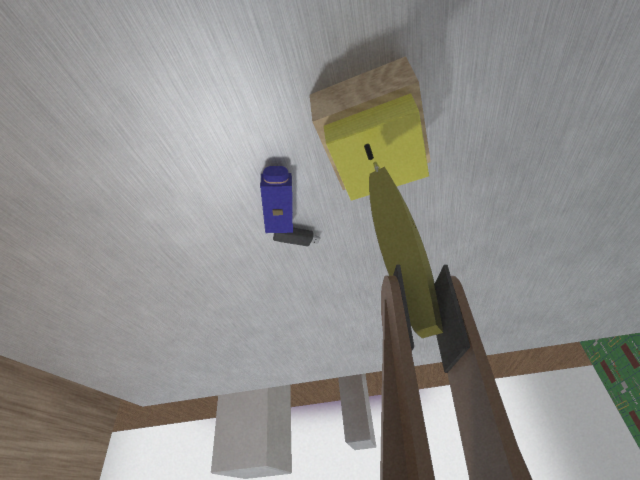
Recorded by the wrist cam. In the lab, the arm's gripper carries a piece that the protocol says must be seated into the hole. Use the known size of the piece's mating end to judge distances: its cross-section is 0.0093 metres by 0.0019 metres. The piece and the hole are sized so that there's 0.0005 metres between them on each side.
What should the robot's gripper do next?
Swing the piece's tail end 3 degrees toward the viewer, pivoting on its tip. Twist it 10 degrees clockwise, as seen from its tail end. Move the piece 2 mm to the left and 1 mm toward the viewer. Then guide it straight in.
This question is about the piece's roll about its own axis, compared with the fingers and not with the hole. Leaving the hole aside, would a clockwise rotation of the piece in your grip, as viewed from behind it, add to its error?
No
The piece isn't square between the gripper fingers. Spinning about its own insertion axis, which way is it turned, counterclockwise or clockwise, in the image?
counterclockwise
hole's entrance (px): (368, 152)
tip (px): (378, 167)
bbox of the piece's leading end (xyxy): [372, 160, 383, 174]
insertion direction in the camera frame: [-0.08, -0.78, 0.62]
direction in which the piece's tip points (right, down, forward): [-0.11, -0.80, 0.59]
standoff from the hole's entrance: 12 mm
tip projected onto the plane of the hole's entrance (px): (373, 152)
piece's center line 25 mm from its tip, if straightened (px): (388, 207)
